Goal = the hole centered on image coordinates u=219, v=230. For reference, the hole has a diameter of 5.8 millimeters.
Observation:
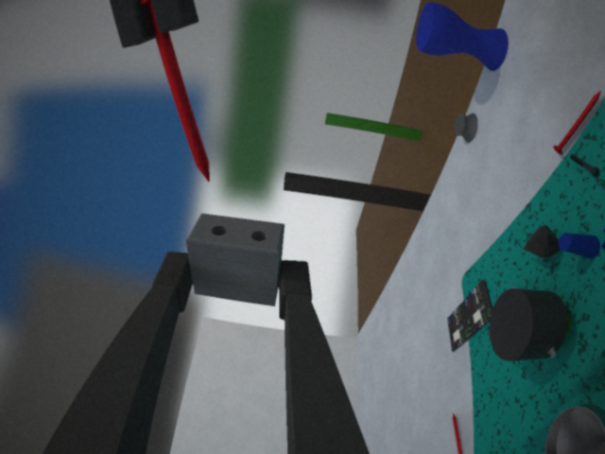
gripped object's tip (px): [209, 181]
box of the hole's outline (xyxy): [211, 225, 226, 235]
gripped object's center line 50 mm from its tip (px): [170, 63]
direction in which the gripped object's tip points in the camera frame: [0.19, 0.82, 0.54]
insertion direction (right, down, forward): [-0.10, 0.81, 0.58]
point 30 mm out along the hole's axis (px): [215, 153]
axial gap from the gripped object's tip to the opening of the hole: 7 mm
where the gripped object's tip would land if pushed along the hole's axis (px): [209, 196]
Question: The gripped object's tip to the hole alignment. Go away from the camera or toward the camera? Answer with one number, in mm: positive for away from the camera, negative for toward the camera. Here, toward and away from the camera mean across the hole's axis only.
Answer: -24
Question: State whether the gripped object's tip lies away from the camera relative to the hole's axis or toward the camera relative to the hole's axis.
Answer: away
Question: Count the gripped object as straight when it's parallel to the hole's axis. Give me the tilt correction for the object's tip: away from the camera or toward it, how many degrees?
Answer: Away from the camera, 7°
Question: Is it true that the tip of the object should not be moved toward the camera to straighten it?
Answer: Yes
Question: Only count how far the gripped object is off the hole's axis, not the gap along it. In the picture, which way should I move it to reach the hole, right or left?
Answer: right
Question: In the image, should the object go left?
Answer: No
